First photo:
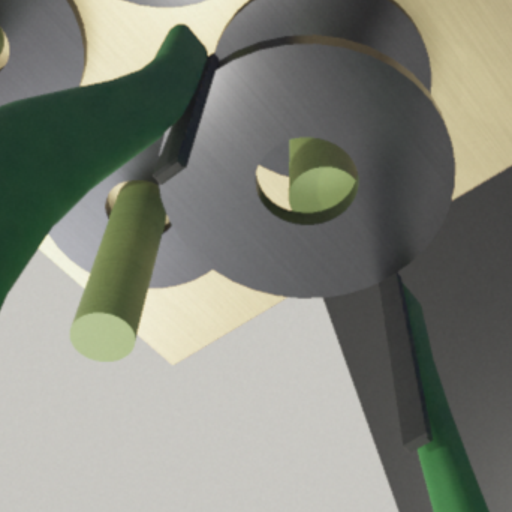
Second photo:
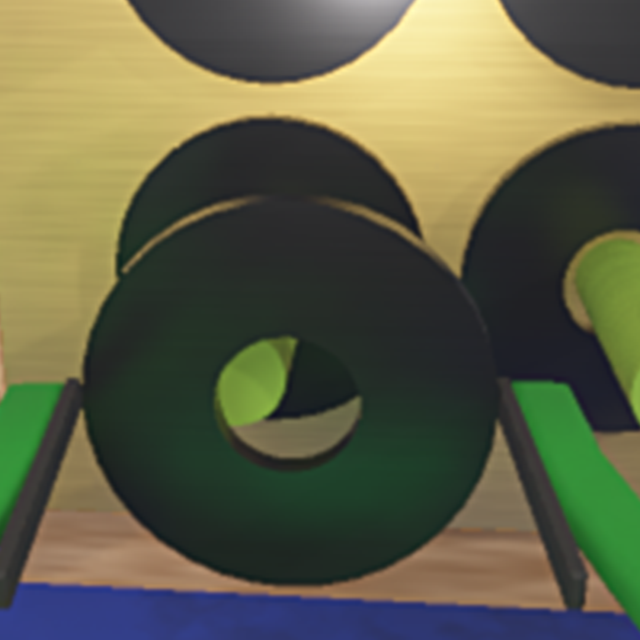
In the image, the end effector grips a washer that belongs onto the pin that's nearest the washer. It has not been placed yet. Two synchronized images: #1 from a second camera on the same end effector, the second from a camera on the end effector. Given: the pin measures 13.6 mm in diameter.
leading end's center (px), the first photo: (306, 170)
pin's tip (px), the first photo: (324, 198)
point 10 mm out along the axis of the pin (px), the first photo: (326, 230)
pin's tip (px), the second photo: (232, 377)
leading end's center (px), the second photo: (289, 393)
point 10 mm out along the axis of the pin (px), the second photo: (221, 407)
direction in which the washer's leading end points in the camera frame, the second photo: [0.08, -0.35, 0.93]
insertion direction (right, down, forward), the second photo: [0.09, -0.34, 0.94]
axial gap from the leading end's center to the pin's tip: 1.3 mm
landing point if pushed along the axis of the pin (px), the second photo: (290, 390)
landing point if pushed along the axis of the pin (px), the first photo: (306, 166)
